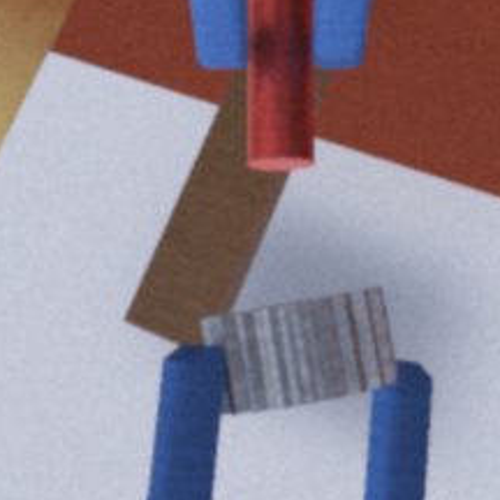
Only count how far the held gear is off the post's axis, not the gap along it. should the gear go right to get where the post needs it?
no
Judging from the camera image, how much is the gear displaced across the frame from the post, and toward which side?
1 mm toward the right
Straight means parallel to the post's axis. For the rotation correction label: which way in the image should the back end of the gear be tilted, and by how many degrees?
Left, 9.7°
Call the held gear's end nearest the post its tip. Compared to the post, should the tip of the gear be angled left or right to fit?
Right.
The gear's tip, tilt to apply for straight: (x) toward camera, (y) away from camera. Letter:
y
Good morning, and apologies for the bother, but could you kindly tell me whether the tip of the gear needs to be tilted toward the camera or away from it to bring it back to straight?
Away
